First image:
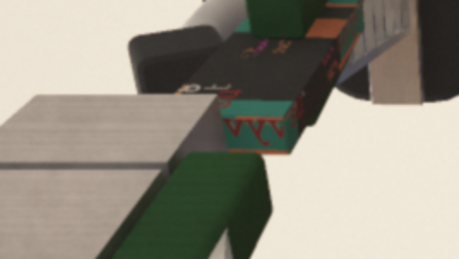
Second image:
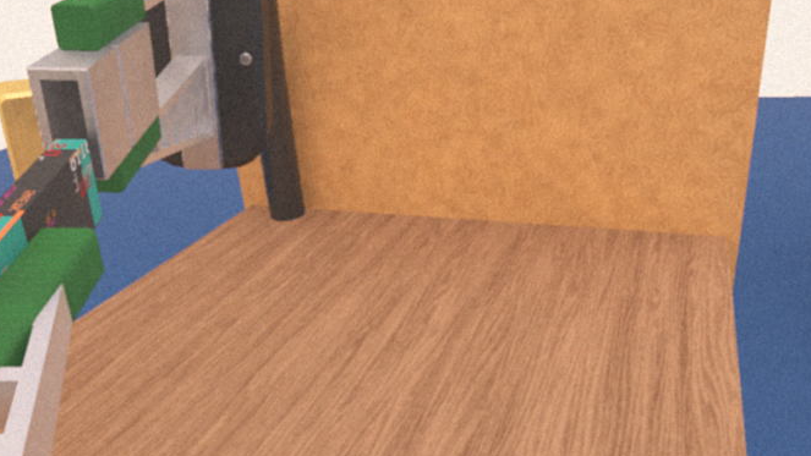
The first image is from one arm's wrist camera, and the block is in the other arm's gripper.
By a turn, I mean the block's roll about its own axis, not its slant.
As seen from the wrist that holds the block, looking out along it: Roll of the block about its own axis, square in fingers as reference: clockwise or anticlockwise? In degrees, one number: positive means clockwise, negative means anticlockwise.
0
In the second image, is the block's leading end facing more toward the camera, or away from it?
Away
